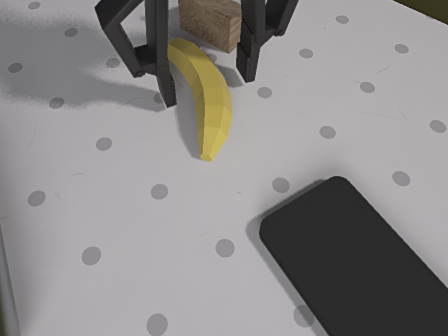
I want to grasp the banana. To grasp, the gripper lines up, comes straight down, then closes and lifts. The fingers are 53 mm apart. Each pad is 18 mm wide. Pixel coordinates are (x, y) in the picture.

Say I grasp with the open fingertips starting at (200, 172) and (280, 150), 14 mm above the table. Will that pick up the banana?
No.
